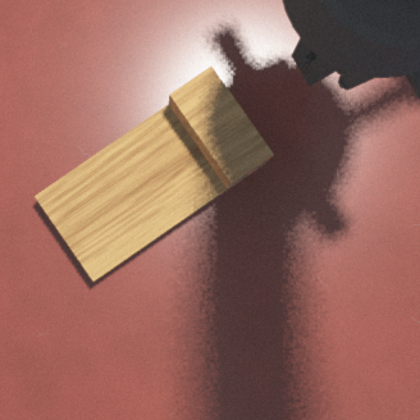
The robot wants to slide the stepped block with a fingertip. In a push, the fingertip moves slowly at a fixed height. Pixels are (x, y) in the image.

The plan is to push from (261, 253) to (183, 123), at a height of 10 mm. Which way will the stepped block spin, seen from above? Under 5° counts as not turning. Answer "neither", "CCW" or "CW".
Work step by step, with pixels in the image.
In the image, it goes mostly up.
The center of mass is at (167, 168).
The push's line passes right of the center of mass.
Pushing up, right of the center of mass, turns it counterclockwise.
Answer: CCW
